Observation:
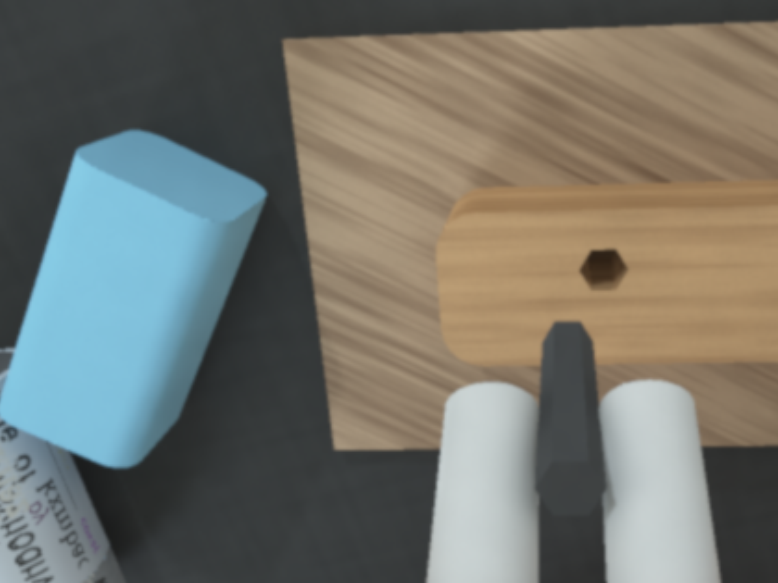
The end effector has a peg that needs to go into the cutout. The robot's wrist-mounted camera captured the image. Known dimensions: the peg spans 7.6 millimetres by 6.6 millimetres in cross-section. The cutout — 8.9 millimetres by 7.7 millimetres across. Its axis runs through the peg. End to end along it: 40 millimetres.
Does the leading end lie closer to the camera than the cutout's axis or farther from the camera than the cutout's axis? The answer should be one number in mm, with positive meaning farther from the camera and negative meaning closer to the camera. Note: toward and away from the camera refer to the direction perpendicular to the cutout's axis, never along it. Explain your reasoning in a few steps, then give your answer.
Leading end at (567, 341), cutout at (603, 270)
Gap along the axis ≈ 28.9 mm
Pushed straight in, it lands at (566, 280)
Its miss has a component of 6.9 px farther from the camera
Scale that way ≈ 5.28 px/mm
Offset = 6.9 / 5.28 = 1.3 mm
=> 1.3
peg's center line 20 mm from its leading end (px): (568, 402)
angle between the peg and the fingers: 25°
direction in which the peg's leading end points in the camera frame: [0.04, -0.35, 0.93]
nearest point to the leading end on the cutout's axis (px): (612, 330)
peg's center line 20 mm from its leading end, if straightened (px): (568, 402)
